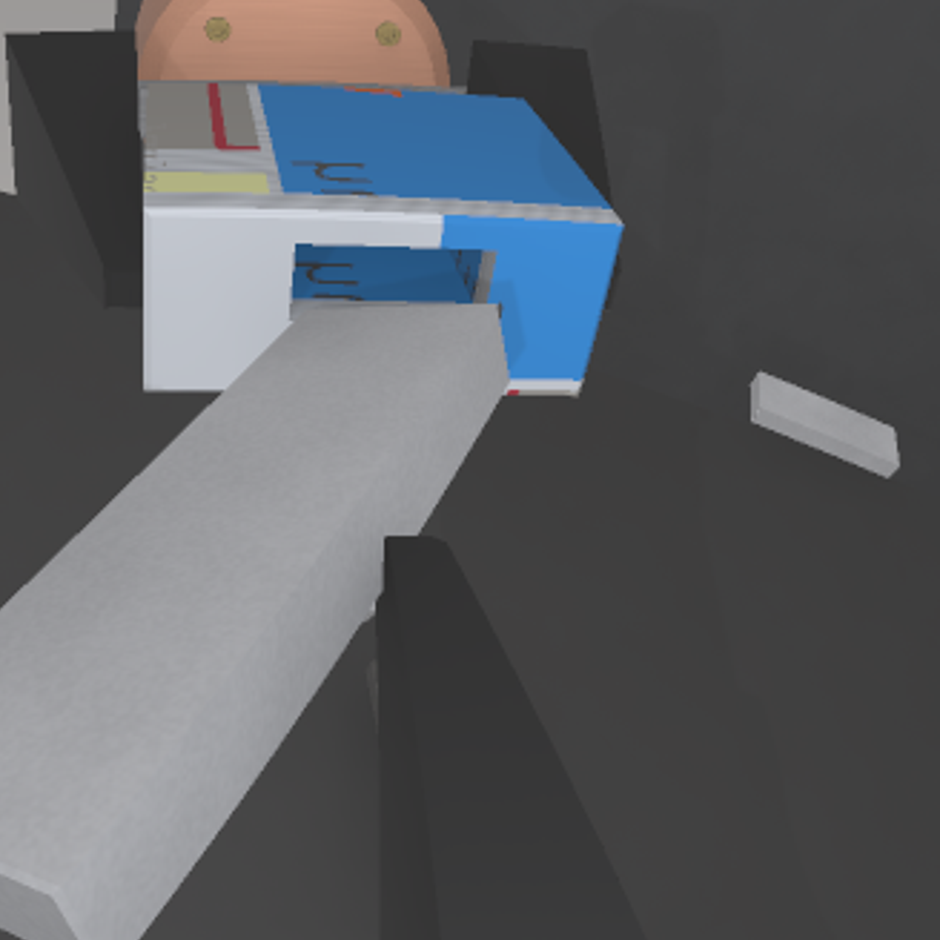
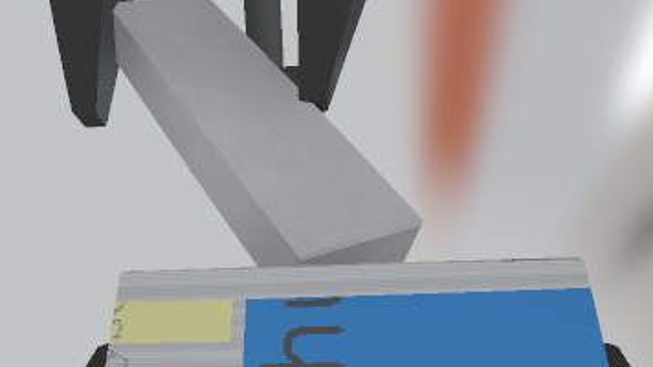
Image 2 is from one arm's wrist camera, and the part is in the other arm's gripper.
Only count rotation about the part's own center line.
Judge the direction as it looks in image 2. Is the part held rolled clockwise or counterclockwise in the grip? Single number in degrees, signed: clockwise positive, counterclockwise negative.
21
